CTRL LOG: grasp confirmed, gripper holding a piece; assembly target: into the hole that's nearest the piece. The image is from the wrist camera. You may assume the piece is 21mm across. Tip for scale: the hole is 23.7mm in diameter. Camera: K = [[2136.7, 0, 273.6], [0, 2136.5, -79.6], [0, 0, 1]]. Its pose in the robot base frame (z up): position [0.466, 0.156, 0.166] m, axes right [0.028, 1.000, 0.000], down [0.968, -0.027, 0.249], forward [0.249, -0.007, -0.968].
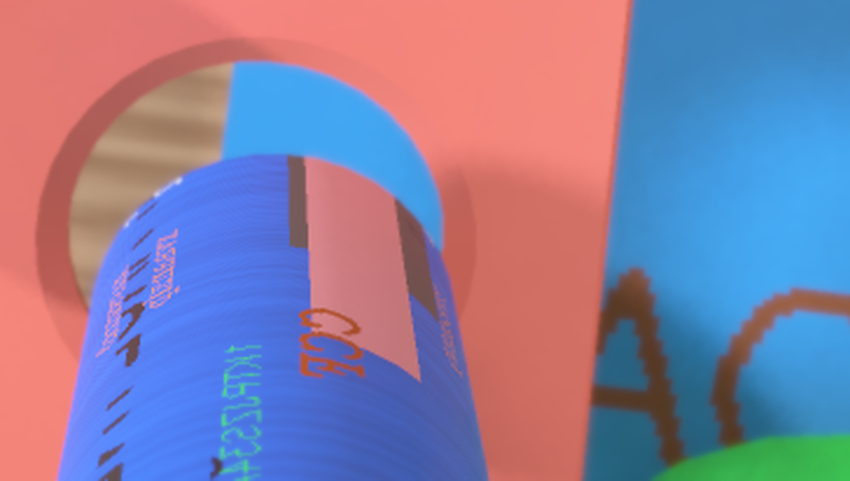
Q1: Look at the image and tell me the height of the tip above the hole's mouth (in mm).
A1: 10
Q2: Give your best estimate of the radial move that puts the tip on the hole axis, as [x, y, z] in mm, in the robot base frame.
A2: [-0.3, -1.1, 0.0]
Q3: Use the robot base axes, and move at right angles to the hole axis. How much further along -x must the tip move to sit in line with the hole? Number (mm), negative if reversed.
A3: 0
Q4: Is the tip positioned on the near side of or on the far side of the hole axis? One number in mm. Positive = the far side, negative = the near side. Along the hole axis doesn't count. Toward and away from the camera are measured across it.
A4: 0
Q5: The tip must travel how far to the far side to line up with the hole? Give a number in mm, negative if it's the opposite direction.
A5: 0
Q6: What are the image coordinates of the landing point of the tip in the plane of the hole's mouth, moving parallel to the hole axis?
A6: (273, 251)
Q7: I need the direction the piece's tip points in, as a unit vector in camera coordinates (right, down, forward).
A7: [0.00, -0.25, 0.97]
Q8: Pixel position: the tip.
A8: (273, 322)
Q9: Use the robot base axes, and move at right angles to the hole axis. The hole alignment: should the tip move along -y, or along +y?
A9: -y
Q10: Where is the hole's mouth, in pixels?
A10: (255, 247)
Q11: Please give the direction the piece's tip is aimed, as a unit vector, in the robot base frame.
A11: [0.00, 0.00, -1.00]
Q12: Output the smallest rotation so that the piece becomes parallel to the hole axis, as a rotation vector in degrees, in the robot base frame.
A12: [0, 0, 0]
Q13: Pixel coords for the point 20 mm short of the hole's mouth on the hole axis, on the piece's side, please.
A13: (252, 396)
